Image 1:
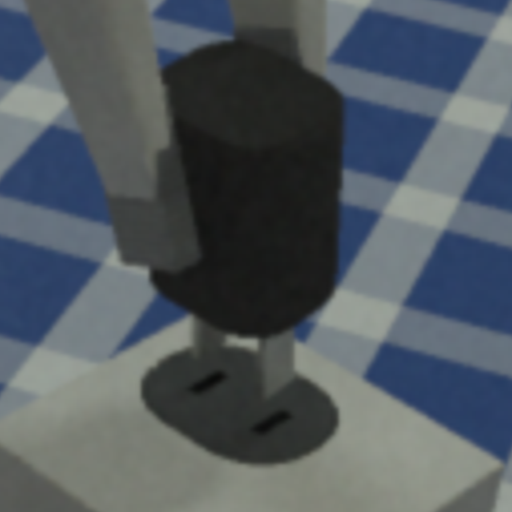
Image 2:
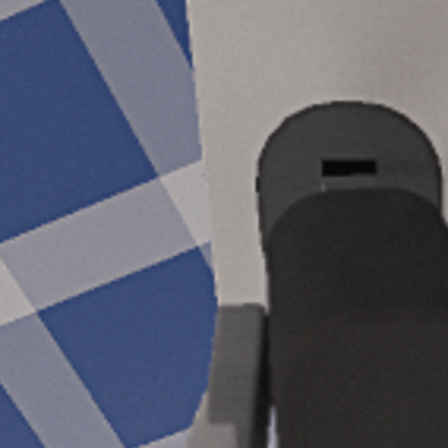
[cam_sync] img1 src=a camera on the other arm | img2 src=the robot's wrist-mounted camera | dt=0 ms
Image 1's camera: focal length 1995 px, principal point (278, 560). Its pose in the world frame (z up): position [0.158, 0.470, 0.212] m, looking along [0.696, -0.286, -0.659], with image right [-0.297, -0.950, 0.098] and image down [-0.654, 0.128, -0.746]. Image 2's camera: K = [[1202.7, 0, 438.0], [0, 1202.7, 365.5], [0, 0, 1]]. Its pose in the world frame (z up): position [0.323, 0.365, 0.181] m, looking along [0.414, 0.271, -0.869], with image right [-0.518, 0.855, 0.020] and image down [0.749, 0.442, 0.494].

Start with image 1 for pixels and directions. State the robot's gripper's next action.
Tilt the held plug's back end 4 degrees right and 6 degrees away from the camera, pivoting on its tip. Then guide it straight in.
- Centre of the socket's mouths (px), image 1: (239, 402)
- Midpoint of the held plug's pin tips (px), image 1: (242, 369)
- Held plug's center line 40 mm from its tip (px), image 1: (243, 138)
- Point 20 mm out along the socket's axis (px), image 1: (251, 288)
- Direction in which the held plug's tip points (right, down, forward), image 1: [-0.02, 0.68, 0.73]
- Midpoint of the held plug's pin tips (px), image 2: (349, 232)
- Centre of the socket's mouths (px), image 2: (351, 213)
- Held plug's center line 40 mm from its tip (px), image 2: (383, 393)
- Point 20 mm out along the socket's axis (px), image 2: (343, 279)
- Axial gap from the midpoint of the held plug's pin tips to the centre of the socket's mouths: 6 mm
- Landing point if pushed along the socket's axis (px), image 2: (351, 214)
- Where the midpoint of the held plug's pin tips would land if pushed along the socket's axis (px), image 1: (238, 402)
